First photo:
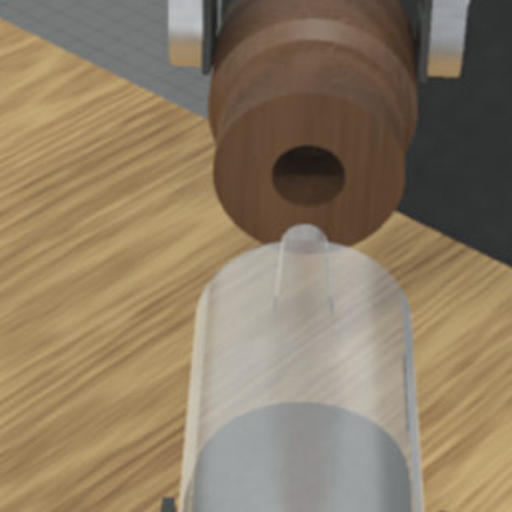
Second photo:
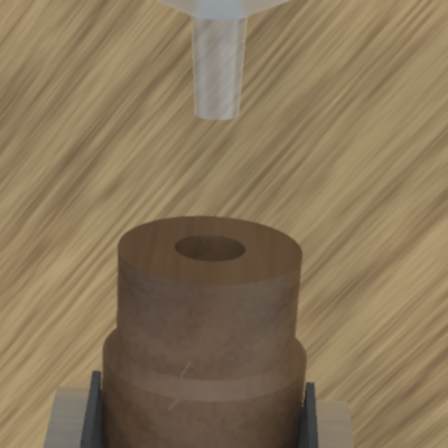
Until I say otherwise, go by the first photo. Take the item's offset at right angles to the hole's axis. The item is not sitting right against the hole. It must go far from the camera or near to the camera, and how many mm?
Far from the camera, by 2.7 mm.

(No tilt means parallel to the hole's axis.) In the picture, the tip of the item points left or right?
left
